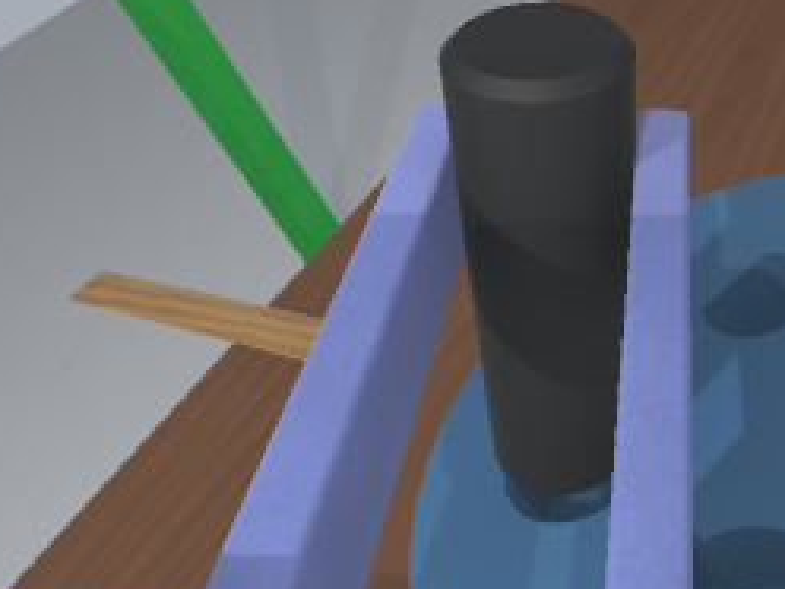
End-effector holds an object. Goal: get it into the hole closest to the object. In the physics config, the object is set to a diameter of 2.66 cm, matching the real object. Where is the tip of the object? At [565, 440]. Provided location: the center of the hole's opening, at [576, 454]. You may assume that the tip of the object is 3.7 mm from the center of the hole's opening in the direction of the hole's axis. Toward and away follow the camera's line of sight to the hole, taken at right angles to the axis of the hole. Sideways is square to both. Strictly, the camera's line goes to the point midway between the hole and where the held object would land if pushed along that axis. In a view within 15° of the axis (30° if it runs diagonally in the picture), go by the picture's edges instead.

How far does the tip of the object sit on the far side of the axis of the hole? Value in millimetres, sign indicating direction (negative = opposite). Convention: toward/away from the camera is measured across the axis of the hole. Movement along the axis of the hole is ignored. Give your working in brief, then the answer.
Tip at [565, 440], hole at [576, 454]
Gap along the axis ≈ 3.7 mm
Pushed straight in, it lands at [572, 452]
Its miss has a component of 3.7 px away from the camera
Scale that way ≈ 3.9 px/mm
Offset = 3.7 / 3.9 = 0.9 mm
So: 0.9

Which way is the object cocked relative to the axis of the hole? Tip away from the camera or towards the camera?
Away

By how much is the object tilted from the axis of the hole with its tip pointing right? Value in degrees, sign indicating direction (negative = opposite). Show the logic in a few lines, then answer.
Tip at [565, 440]
50 mm back along its center line: [551, 234]
If it were straight, that would be at [451, 245]
The difference has a component of 90.1 px right
At about 6.48 px/mm, that's 90.1 / 6.48 = 13.9 mm
Its top leans asin(13.9 / 50) = 16° that way, so its tip points left
So: -16

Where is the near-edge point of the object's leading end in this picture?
[588, 486]

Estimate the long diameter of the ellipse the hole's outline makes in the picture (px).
146 px

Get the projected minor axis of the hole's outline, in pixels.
105 px

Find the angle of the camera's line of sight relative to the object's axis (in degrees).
38°
